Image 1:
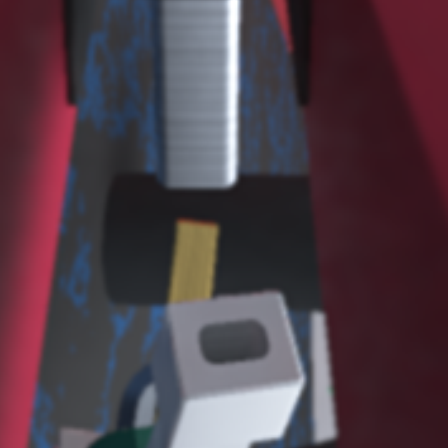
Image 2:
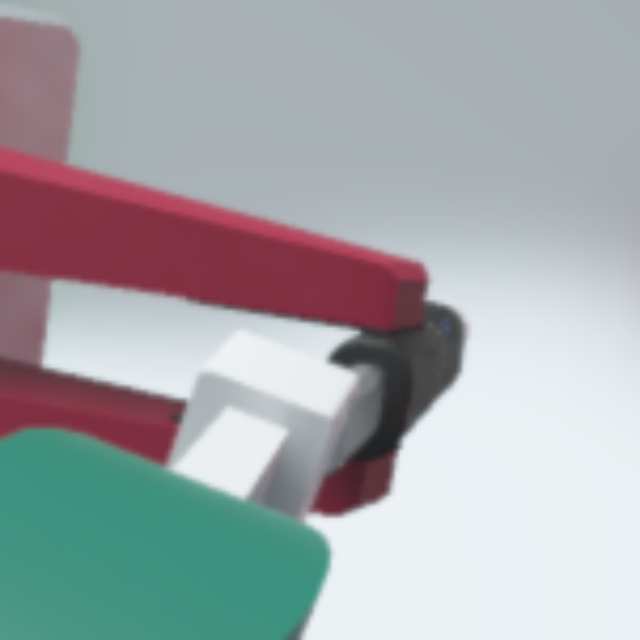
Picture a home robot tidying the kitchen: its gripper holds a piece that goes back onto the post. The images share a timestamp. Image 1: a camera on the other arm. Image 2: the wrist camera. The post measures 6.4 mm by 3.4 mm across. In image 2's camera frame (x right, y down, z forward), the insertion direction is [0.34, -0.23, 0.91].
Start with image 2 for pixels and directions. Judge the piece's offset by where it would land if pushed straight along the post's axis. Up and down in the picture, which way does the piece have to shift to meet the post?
Down

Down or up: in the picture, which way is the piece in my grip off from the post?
up

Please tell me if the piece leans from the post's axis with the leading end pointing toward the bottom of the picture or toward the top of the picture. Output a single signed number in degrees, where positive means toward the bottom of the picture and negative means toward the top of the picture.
-11

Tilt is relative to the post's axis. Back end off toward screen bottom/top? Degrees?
Toward screen bottom, 11°

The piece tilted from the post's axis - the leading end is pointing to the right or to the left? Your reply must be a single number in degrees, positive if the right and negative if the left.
1

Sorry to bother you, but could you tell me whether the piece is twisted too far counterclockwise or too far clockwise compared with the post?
Clockwise

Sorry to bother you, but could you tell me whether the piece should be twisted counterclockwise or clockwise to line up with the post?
Counterclockwise
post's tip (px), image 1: (196, 168)
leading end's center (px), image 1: (234, 341)
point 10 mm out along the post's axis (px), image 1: (197, 244)
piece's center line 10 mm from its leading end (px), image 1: (213, 399)
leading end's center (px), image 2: (269, 431)
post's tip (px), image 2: (323, 432)
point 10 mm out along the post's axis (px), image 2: (301, 450)
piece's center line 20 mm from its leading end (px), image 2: (192, 541)
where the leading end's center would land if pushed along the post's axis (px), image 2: (328, 390)
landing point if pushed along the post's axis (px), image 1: (237, 169)

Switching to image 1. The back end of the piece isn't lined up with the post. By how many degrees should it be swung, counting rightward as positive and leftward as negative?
+11°

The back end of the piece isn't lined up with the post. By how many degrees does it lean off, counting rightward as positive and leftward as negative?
-11°
